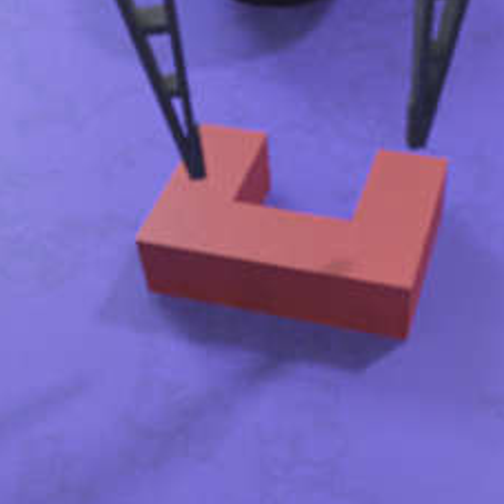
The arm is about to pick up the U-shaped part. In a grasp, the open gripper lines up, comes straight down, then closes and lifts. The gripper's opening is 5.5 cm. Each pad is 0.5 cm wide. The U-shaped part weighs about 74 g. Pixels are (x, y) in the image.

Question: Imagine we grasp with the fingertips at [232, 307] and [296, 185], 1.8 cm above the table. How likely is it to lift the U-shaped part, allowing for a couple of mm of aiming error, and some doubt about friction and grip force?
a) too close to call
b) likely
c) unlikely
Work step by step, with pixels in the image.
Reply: Way in: clear.
The fingers overlap it by 0.4 cm from their tips.
Width at the pads: 2.2 cm
Once gripped, the pads press on it head-on.
Weight: about 74 g
Center of mass: [294, 234], 1.4 cm horizontally from the middle of where it's gripped
The pads can hold that.
Answer: b
